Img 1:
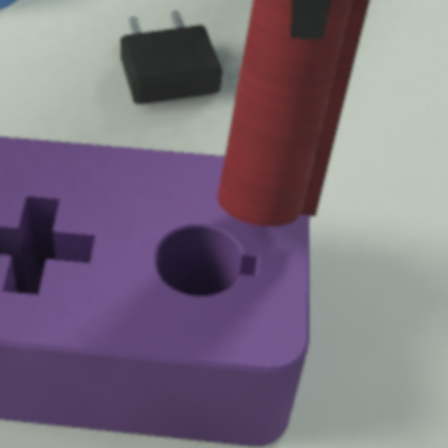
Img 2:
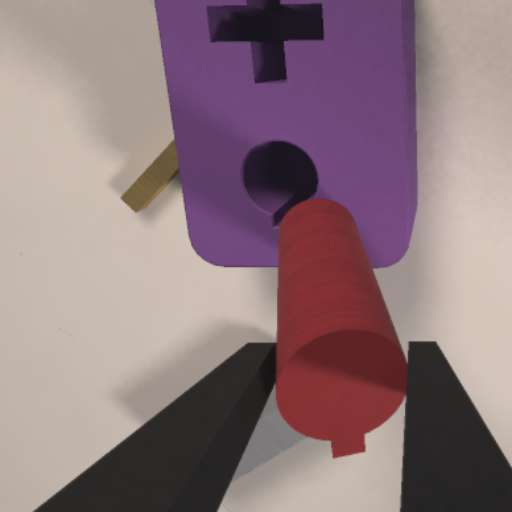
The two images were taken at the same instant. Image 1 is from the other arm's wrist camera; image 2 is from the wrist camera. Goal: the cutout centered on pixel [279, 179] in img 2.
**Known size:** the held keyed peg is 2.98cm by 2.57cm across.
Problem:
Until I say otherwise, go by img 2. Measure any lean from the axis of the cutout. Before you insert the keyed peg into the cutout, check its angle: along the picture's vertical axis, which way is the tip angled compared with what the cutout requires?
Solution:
Up
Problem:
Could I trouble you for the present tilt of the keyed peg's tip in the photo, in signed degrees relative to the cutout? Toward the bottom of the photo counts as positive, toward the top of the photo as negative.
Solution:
-4°
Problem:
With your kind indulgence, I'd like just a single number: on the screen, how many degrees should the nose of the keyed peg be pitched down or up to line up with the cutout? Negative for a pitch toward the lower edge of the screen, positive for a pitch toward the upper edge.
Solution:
-4°
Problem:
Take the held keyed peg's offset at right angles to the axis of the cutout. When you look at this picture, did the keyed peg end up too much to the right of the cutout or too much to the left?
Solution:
right
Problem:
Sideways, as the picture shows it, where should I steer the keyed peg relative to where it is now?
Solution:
Further left
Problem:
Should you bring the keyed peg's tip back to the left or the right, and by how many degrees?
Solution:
The right, 18°
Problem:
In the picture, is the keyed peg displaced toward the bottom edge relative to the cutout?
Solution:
Yes
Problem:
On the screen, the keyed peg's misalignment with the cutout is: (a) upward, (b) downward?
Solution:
(b) downward
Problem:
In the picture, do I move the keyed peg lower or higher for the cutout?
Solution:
Move it higher in the picture.
